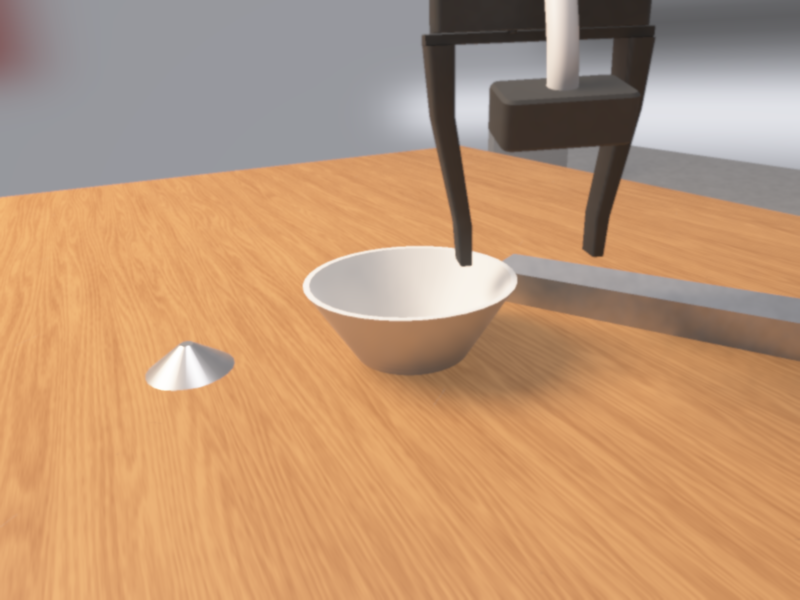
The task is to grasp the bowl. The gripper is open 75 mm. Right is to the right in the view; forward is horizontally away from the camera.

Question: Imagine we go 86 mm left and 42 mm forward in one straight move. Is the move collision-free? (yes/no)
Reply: yes
